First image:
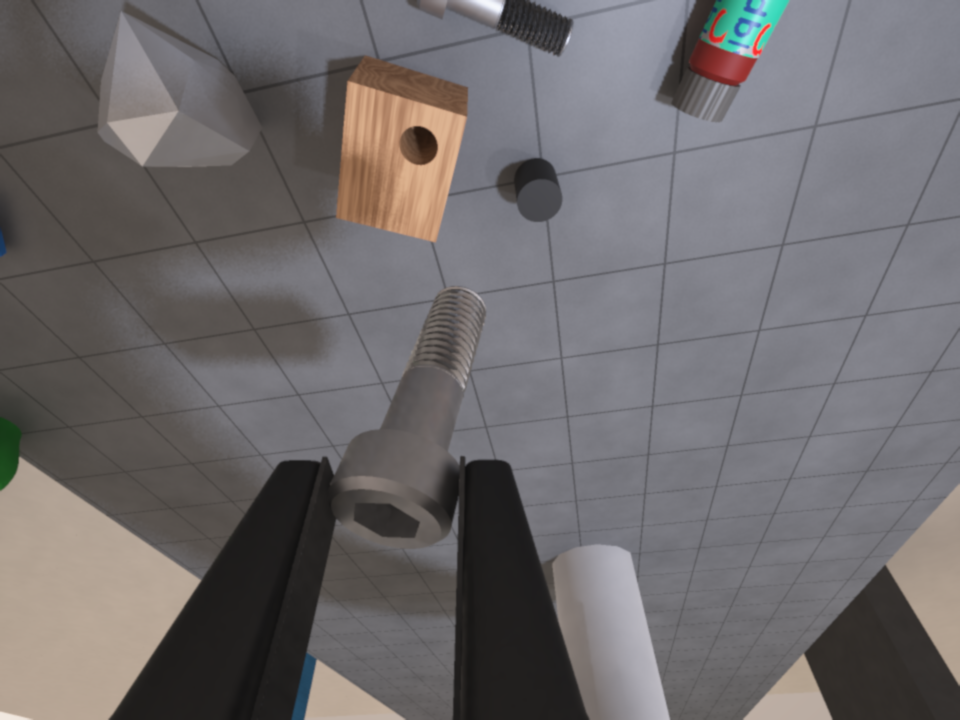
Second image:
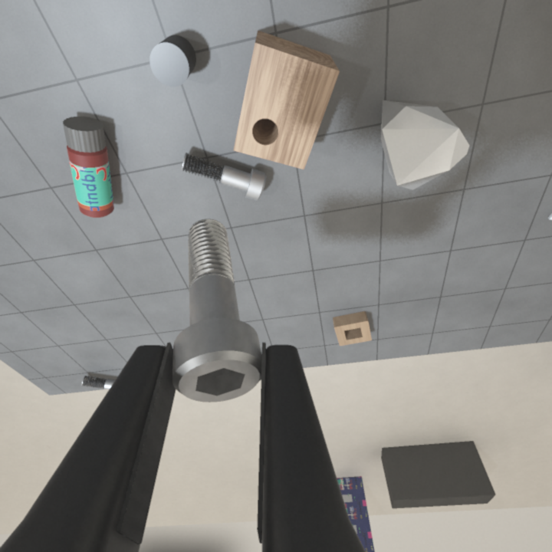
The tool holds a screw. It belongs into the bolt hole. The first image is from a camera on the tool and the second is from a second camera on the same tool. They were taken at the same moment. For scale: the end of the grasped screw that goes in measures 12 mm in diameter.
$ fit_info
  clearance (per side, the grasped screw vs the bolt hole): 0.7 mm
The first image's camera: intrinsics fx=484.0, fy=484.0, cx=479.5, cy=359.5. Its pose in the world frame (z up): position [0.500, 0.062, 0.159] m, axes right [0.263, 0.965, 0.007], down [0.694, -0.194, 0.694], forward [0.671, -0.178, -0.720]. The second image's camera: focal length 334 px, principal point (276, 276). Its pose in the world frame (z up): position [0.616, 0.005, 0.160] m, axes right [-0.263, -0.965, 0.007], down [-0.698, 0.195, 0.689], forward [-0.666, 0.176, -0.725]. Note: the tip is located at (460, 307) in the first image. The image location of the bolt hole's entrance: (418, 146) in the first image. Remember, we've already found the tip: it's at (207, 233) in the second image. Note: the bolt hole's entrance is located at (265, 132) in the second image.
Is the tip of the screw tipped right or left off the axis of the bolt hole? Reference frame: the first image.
Right

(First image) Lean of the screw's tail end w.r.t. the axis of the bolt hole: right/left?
Left
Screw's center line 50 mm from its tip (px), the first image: (387, 515)
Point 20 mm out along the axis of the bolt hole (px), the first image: (413, 169)
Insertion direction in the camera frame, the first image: [-0.01, -0.69, 0.72]
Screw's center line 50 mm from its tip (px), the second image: (219, 378)
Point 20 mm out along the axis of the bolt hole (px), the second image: (264, 148)
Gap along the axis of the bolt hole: 0.0885 m
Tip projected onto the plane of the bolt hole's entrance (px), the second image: (232, 128)
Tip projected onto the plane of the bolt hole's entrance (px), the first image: (466, 151)
